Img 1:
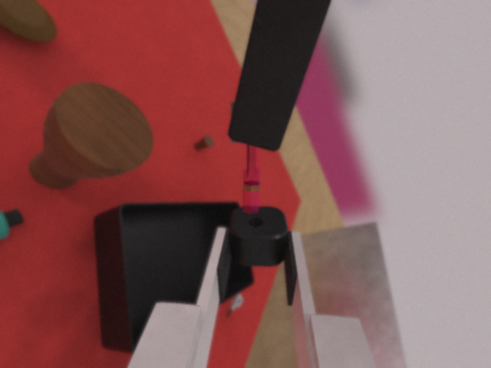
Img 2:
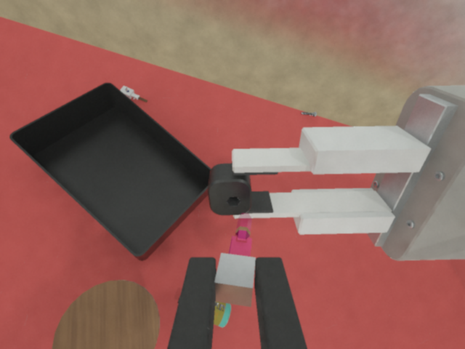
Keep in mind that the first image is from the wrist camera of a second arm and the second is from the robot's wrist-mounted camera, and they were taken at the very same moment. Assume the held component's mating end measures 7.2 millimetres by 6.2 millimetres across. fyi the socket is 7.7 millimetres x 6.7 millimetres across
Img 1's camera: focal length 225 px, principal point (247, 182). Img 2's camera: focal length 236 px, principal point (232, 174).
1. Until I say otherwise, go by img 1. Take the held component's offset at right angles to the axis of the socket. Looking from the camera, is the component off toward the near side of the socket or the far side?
Near side
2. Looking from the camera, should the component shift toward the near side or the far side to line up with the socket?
Far side
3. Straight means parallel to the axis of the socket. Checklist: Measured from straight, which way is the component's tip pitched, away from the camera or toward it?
The tip is pitched 9° toward the camera.
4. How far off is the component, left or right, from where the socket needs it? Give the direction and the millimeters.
2.0 mm left
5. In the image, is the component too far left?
Yes
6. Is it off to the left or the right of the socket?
left
